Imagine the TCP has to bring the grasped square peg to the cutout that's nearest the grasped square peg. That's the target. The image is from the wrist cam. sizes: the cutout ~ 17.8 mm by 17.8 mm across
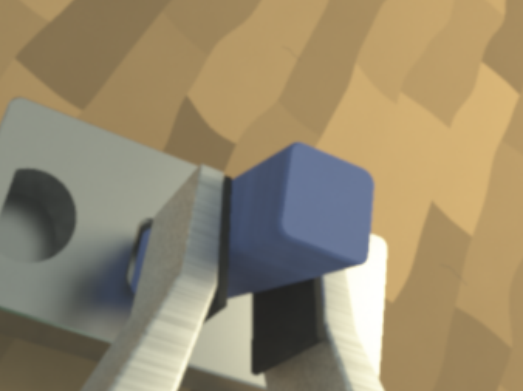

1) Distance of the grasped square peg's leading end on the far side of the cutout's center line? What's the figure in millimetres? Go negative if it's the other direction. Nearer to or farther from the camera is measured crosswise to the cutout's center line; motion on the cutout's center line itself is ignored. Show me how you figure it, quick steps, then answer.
Tip at (166, 269), cutout at (166, 261)
Gap along the axis ≈ 3.0 mm
Pushed straight in, it lands at (162, 271)
Its miss has a component of 7.9 px closer to the camera
Scale that way ≈ 3.55 px/mm
Offset = 7.9 / 3.55 = 2.2 mm
So: -2.2
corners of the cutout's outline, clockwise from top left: (142, 218), (203, 240), (190, 305), (126, 284)
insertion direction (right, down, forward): [-0.36, 0.34, 0.87]
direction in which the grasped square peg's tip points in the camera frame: [-0.36, 0.34, 0.87]
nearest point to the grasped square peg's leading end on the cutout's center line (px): (171, 259)
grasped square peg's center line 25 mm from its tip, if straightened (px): (212, 250)
